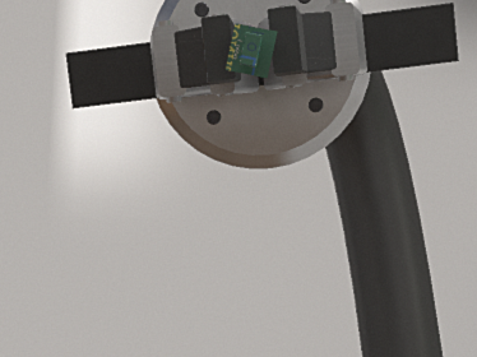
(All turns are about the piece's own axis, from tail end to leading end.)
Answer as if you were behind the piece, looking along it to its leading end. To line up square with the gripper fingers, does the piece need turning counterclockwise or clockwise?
clockwise

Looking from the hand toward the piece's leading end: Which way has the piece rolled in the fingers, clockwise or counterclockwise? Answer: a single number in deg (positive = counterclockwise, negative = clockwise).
18
